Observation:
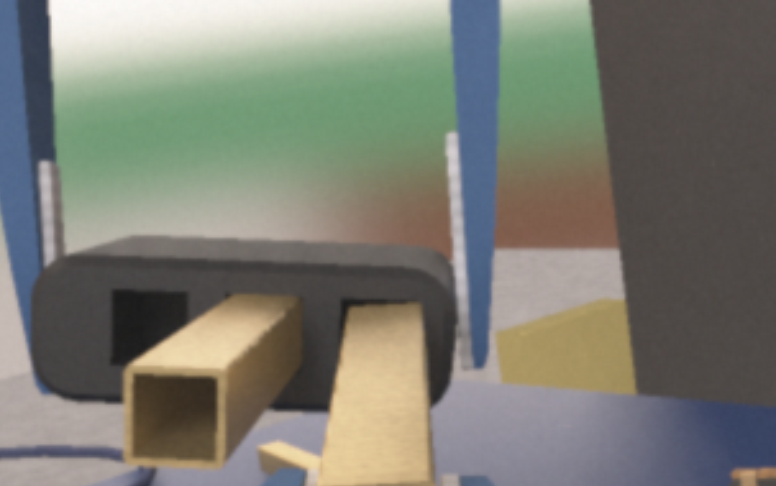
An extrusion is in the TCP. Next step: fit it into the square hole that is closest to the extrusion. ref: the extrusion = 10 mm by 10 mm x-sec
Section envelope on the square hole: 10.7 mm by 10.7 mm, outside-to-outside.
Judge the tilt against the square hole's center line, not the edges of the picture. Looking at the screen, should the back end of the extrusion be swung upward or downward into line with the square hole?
upward
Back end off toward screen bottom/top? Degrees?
Toward screen bottom, 4°
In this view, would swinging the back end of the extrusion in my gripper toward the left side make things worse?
No
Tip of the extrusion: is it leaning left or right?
Left.
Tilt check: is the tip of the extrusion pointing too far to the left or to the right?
left
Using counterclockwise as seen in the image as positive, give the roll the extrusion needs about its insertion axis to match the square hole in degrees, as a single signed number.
-5
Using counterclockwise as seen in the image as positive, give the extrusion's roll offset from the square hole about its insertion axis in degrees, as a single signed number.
5
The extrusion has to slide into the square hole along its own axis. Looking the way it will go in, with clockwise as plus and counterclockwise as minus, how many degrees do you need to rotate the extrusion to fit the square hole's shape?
+5°
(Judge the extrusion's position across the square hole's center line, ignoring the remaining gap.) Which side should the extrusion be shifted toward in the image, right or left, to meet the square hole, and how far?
Left, 1.4 mm
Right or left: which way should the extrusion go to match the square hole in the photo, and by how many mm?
Left, 1.4 mm
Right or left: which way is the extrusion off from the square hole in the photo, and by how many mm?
Right, 1.4 mm
